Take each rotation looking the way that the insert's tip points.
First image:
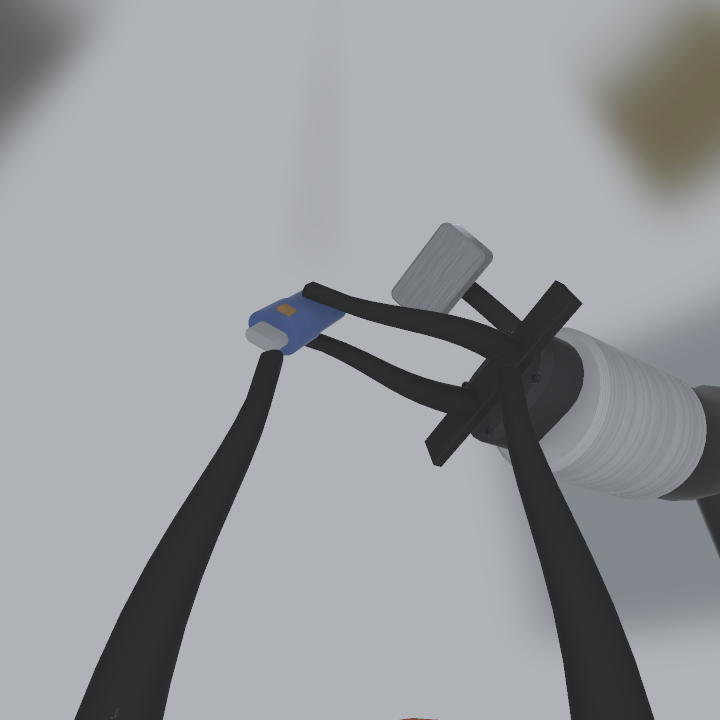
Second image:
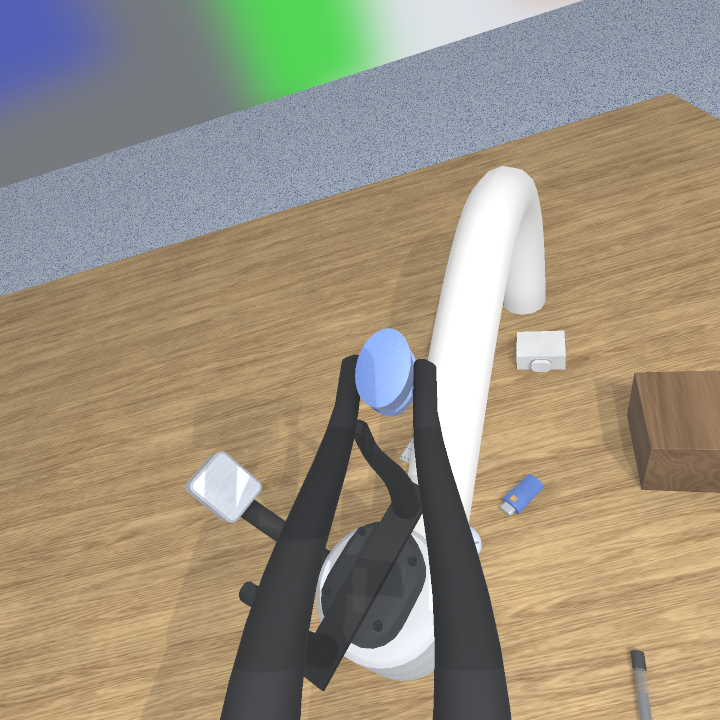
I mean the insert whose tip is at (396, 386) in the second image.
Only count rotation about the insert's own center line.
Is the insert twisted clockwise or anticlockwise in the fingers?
clockwise
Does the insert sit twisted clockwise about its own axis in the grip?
yes
